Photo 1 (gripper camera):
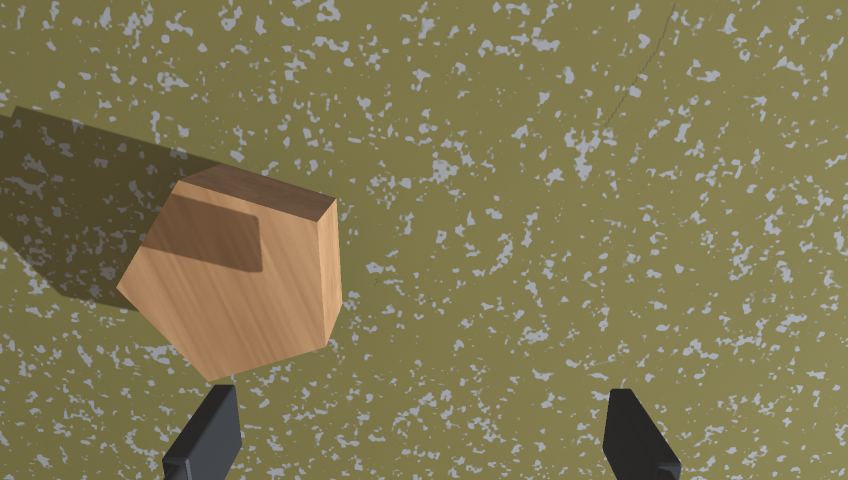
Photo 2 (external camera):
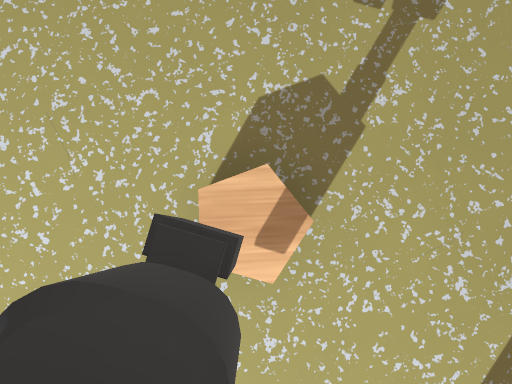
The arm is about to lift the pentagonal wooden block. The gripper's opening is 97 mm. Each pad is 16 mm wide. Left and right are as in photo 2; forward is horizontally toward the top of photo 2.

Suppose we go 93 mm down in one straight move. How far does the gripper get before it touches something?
About 56 mm
